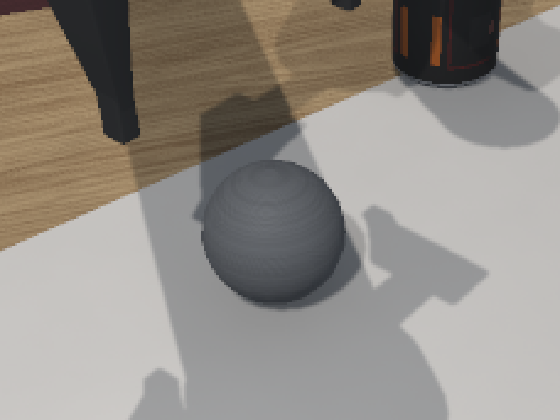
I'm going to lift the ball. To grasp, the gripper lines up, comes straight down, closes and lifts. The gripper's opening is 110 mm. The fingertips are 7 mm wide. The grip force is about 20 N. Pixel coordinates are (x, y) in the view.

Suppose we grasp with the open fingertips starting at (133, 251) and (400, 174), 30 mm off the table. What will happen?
It's held firmly, and lifts cleanly.
